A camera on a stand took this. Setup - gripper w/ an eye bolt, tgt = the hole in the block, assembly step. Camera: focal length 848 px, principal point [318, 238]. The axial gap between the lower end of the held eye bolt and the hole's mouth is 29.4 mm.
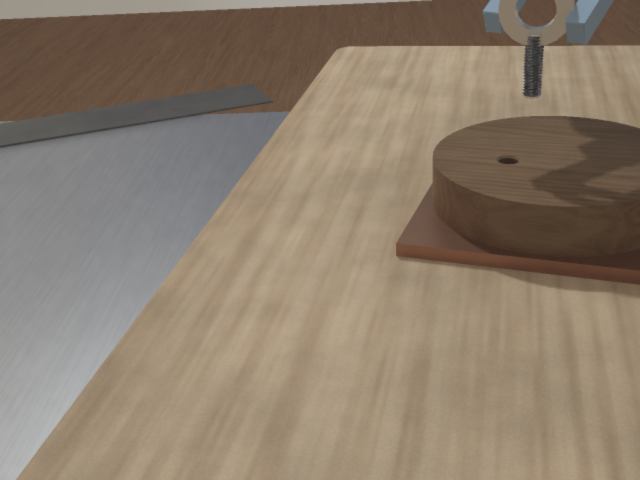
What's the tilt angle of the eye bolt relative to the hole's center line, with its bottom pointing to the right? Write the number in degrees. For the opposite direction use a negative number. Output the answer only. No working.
0
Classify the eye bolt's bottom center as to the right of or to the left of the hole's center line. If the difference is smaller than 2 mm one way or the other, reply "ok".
right
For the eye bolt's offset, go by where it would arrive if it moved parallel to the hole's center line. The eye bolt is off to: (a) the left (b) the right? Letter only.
b
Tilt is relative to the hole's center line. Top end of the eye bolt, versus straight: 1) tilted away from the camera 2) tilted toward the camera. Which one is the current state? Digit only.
2
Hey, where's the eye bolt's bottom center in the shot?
[531, 95]
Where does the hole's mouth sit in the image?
[508, 159]
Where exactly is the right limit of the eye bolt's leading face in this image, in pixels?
[541, 95]
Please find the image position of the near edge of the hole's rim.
[508, 163]
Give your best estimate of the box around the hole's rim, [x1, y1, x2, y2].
[498, 156, 518, 163]
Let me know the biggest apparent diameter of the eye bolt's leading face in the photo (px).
18
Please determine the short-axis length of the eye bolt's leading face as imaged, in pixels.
7
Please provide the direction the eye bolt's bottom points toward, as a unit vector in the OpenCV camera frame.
[0.08, 0.86, 0.51]
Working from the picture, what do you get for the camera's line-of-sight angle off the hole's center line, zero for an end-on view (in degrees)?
69
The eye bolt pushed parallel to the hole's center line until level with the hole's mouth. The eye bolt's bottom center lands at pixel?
[527, 159]
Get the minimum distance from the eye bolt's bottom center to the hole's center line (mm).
8.5
